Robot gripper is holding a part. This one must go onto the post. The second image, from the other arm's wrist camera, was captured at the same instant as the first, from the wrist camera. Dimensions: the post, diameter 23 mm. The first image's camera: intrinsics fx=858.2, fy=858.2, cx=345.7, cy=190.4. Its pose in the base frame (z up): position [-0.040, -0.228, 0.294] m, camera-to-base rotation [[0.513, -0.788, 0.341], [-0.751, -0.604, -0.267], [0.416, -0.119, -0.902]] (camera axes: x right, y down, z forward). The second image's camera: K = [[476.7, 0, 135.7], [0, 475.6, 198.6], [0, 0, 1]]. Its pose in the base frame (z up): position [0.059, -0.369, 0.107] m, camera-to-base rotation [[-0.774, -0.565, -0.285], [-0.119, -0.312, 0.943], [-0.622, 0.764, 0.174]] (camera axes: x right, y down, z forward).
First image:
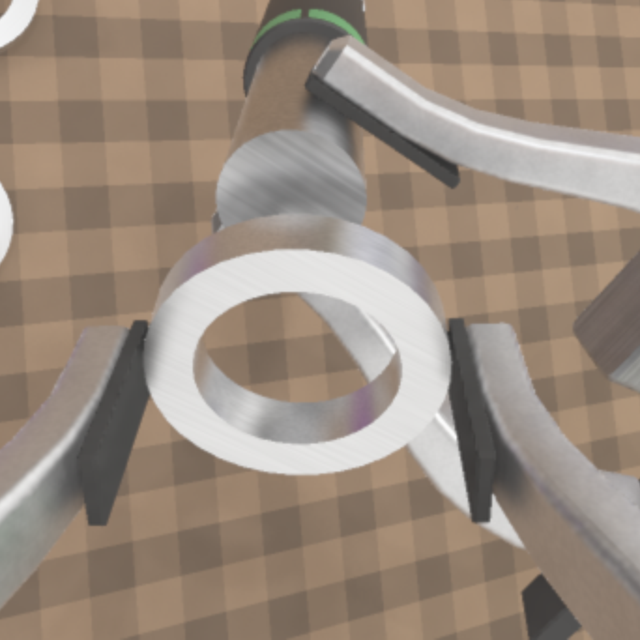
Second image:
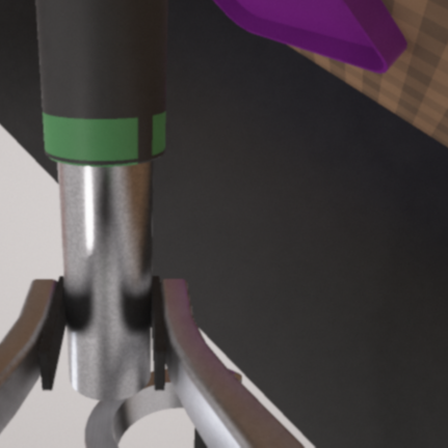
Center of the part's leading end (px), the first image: (300, 332)
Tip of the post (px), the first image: (291, 200)
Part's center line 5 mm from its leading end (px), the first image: (298, 355)
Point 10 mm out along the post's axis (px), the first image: (287, 229)
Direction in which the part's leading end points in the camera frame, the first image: [0.00, -0.54, 0.84]
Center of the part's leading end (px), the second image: (171, 418)
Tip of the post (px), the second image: (110, 372)
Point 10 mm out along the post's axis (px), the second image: (110, 400)
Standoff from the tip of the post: 5 mm
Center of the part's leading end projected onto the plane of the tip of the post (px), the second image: (171, 404)
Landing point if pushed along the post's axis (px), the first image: (301, 317)

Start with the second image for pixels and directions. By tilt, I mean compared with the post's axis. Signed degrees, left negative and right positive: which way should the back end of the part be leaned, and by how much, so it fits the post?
-8°

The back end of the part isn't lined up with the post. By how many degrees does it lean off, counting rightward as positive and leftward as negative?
+8°

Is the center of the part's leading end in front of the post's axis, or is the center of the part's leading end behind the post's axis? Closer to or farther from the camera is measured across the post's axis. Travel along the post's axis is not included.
In front

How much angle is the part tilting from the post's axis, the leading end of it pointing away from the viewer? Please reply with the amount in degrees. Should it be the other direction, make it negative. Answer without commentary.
+5

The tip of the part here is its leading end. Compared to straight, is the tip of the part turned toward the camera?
No

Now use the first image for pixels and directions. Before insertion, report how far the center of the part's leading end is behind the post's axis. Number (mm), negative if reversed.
+20

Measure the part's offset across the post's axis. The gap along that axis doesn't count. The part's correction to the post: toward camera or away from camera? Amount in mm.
Toward camera, 20 mm.
